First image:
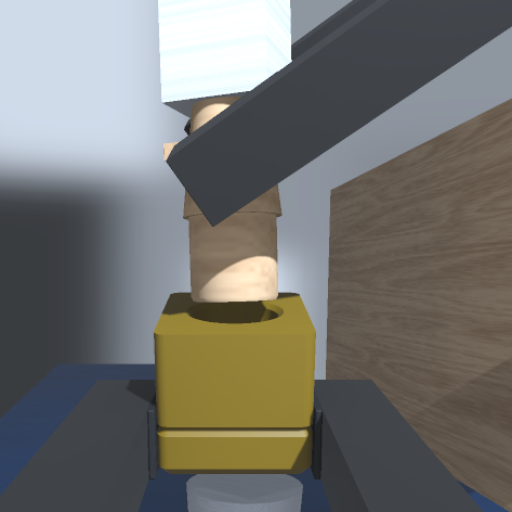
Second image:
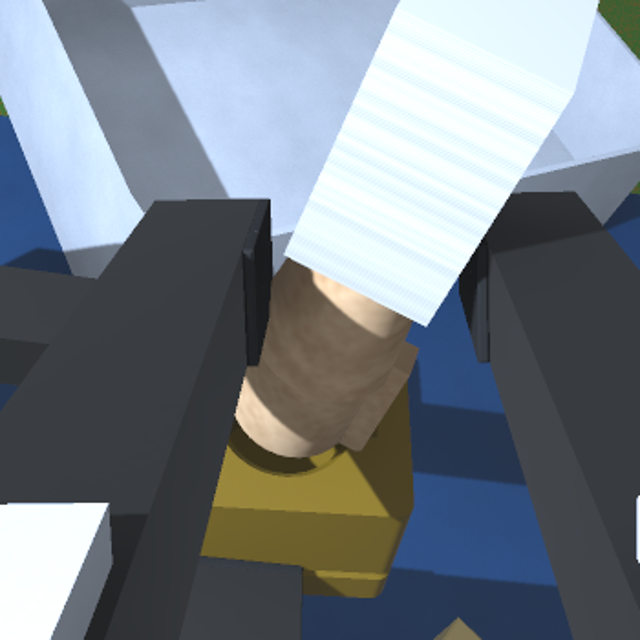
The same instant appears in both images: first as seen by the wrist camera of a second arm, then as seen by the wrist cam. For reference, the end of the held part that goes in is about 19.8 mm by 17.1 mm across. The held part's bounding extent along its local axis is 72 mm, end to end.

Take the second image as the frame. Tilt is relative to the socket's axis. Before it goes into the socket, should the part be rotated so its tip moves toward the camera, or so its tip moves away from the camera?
It should be rotated so its tip moves away from the camera.
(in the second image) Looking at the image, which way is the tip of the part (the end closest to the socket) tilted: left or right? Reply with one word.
left
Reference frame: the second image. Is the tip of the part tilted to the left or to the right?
The tip is tilted to the left.
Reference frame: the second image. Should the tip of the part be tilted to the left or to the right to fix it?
The tip should be tilted to the right.
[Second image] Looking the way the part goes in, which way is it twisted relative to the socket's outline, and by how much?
Clockwise, 20°
